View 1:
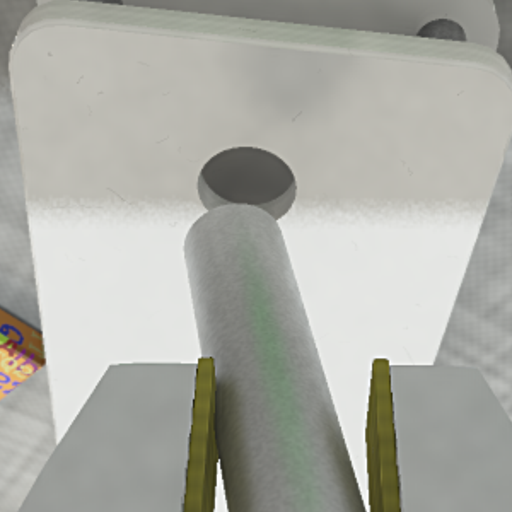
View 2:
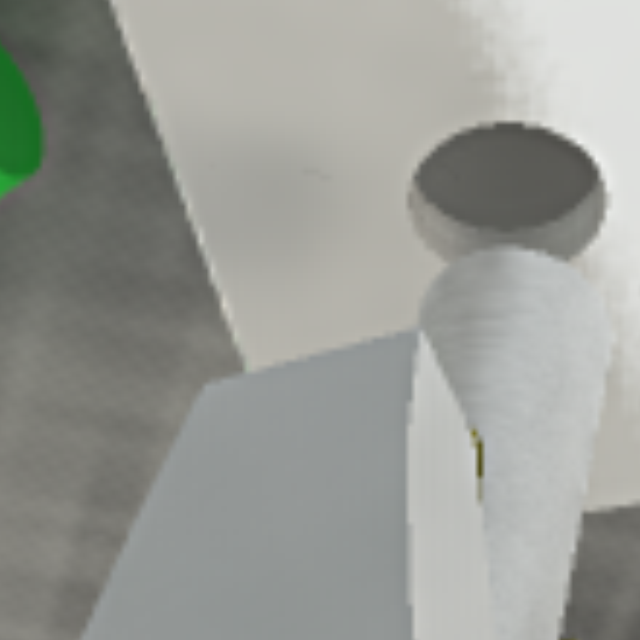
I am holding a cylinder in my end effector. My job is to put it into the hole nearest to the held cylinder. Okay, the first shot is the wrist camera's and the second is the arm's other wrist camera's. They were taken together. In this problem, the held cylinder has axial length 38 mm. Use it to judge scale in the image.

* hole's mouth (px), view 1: (246, 188)
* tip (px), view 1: (233, 246)
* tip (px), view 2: (514, 332)
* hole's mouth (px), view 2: (507, 201)
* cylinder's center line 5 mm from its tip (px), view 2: (500, 394)
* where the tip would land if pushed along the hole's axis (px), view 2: (511, 215)
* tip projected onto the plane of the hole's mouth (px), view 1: (237, 188)

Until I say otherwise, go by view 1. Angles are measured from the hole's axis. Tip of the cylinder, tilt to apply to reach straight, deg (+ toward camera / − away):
6°

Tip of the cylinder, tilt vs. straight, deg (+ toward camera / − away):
-6°

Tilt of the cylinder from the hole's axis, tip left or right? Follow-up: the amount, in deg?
left, 10 deg

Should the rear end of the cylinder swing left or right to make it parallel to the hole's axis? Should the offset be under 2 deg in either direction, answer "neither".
left

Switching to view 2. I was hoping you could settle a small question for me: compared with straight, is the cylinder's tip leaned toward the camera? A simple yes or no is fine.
No
